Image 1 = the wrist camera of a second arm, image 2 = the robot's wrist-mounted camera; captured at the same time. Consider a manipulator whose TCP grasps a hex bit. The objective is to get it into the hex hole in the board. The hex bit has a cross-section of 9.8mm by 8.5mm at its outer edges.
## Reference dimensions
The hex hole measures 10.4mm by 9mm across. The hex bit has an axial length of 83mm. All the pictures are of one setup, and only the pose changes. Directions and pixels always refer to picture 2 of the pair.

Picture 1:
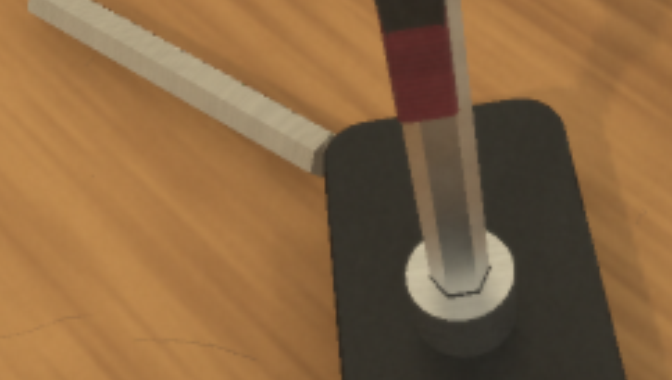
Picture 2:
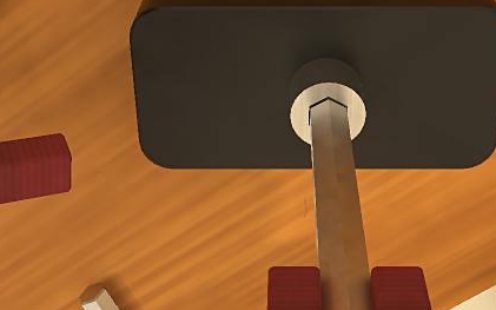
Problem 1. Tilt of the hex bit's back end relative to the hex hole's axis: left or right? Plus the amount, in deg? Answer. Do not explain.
0 degrees

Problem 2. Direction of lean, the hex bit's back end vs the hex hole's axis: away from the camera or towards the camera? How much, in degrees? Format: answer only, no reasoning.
0 degrees

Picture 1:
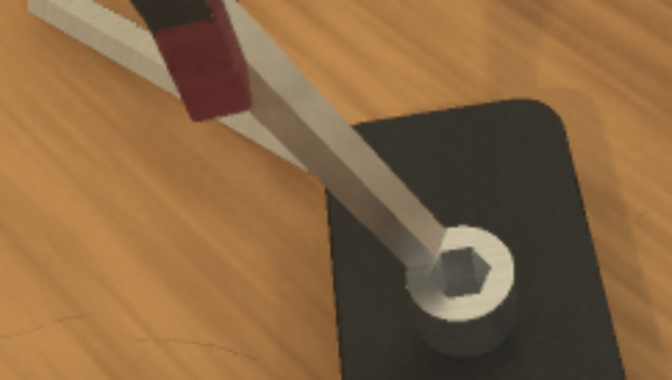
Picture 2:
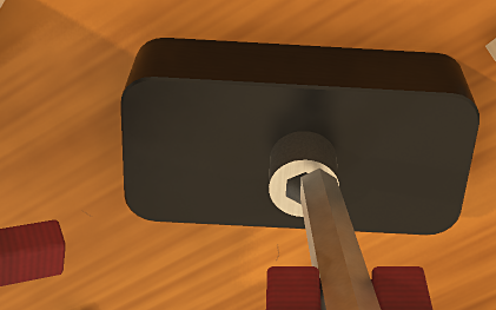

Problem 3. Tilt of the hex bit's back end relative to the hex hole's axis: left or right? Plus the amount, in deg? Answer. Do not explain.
3 degrees right

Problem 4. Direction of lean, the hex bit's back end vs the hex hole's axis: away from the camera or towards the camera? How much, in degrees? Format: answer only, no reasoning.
20 degrees towards

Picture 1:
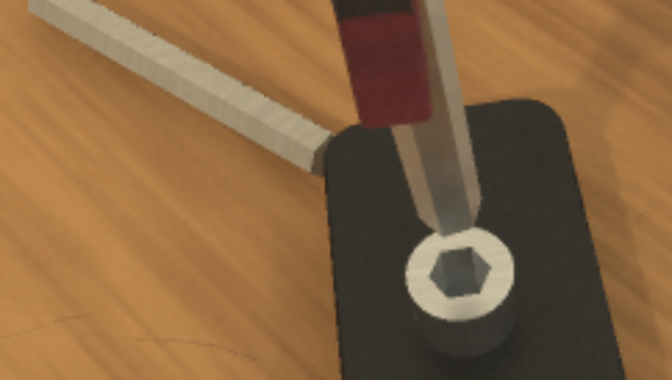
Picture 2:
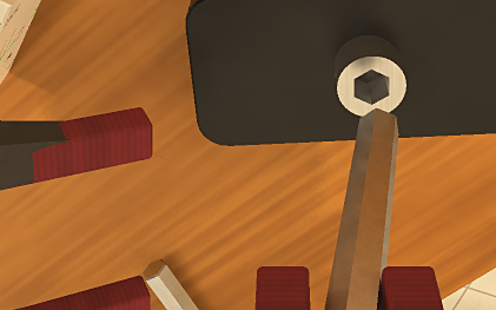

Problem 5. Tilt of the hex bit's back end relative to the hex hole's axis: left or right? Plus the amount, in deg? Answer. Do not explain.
9 degrees left

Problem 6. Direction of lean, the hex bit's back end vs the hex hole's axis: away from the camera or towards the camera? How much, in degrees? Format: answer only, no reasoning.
4 degrees towards

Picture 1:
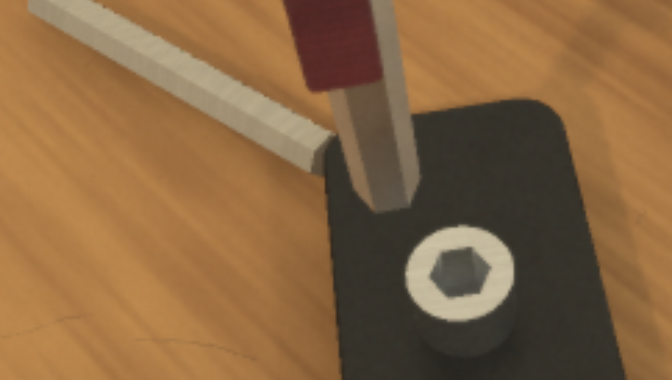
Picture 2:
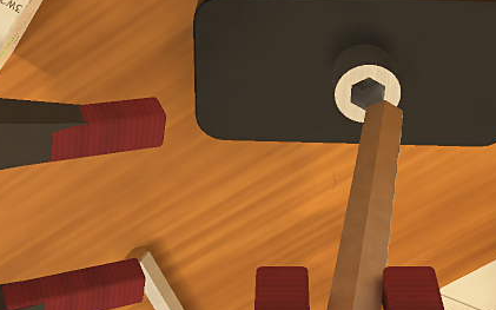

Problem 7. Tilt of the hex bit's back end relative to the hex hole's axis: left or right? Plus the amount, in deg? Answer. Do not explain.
11 degrees left

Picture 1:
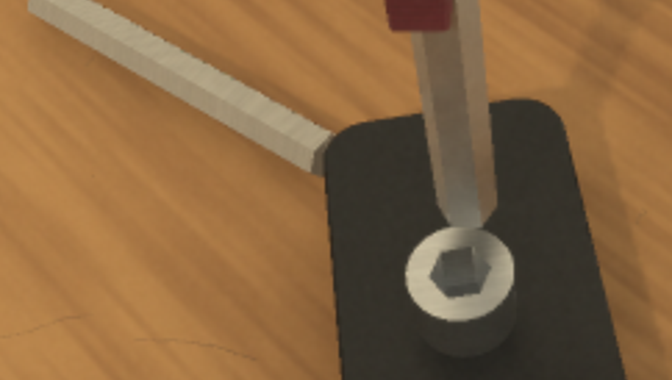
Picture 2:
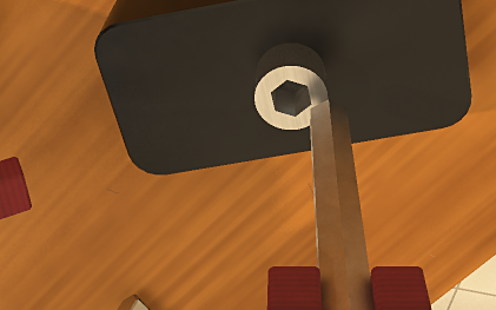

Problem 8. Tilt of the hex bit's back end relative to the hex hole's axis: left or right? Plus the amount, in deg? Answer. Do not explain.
0 degrees

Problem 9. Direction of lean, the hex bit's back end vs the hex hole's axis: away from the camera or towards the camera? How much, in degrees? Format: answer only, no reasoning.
0 degrees
